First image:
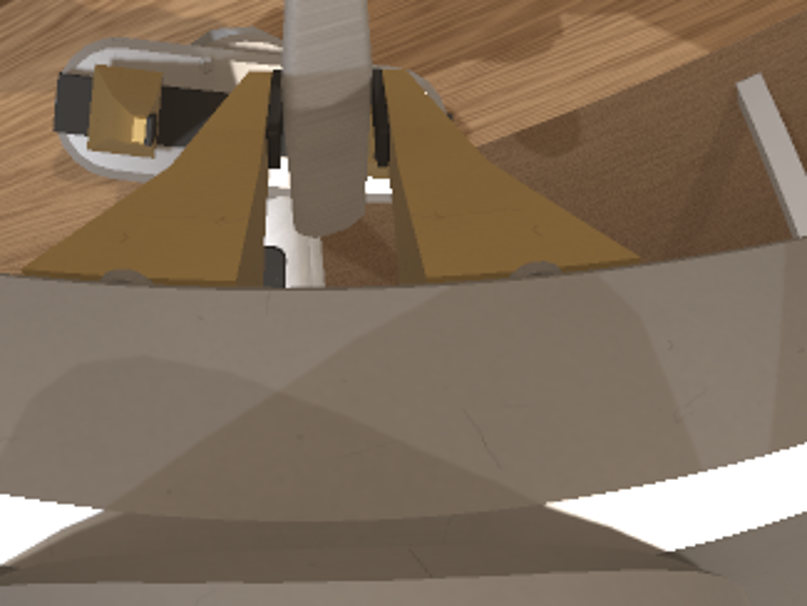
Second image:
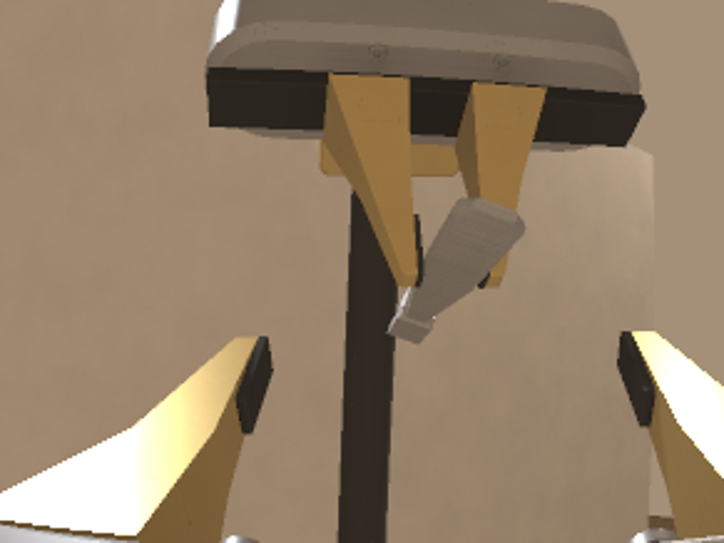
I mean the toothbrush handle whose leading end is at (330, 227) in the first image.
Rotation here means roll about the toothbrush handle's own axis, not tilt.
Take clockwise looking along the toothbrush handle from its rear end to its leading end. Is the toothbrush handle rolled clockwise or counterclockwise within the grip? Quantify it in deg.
counterclockwise, 20 degrees
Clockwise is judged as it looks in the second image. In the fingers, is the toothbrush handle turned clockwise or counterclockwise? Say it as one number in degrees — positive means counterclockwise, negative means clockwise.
-20
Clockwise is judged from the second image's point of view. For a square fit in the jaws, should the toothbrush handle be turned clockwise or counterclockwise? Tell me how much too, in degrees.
counterclockwise, 20 degrees
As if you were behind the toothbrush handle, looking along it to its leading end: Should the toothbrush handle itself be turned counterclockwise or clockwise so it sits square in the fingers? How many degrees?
clockwise, 20 degrees
